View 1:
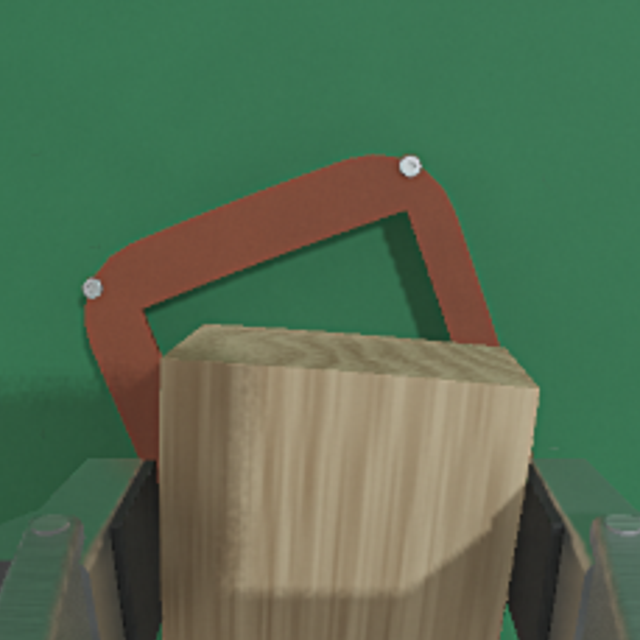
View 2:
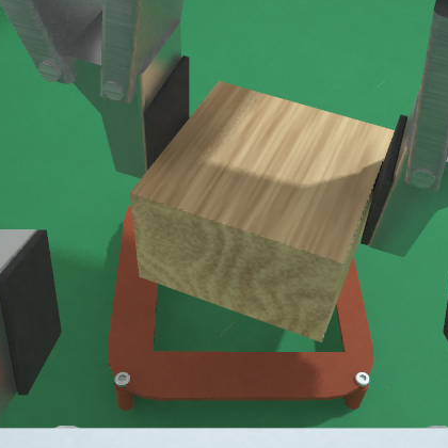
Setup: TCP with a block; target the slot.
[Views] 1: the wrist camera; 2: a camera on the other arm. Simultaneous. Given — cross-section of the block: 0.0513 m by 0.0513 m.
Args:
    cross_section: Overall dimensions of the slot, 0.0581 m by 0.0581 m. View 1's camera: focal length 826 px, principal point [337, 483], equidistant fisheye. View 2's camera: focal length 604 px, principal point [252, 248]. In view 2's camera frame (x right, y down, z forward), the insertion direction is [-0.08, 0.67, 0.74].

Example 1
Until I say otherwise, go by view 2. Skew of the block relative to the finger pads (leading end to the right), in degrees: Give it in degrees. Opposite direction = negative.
2
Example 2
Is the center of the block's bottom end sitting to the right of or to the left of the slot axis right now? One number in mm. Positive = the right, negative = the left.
3.5
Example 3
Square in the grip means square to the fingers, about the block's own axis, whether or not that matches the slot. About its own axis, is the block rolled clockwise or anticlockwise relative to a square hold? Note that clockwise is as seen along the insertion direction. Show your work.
Across its leading end, its midline runs from [181, 215] to [348, 271]
Square in the fingers, that would run from [178, 219] to [349, 266]
So it's rolled about 4° clockwise
So: clockwise
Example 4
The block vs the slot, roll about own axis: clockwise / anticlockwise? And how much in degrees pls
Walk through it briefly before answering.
Across its leading end, its midline runs from [181, 215] to [348, 271]
Matched to the slot, that would run from [172, 241] to [350, 243]
So it's rolled about 24° clockwise
So: clockwise, 24°
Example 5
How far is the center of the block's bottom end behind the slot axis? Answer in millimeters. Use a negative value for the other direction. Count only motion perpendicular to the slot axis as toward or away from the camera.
-10.2
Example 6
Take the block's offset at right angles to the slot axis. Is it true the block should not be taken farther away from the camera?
No
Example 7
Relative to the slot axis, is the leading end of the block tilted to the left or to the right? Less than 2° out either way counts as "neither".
neither
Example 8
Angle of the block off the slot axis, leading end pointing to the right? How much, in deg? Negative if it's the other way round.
1
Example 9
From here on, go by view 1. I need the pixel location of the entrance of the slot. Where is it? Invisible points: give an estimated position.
[320, 389]
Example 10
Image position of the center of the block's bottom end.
[343, 477]
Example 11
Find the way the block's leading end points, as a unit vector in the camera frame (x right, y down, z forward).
[0.04, -0.34, 0.94]
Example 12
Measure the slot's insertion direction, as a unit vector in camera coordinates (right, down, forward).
[0.03, -0.33, 0.94]
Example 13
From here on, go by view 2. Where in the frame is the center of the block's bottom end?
[262, 242]
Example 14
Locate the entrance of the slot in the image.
[246, 276]
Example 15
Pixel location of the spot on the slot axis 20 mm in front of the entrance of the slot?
[251, 235]
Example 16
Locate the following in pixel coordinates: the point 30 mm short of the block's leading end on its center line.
[272, 161]
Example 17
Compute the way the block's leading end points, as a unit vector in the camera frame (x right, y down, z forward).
[-0.07, 0.67, 0.74]
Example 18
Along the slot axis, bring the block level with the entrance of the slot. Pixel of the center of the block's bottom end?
[253, 302]
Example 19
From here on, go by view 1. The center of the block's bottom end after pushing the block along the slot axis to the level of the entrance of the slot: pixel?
[346, 433]
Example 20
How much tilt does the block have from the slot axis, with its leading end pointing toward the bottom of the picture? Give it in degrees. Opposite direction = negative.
-1
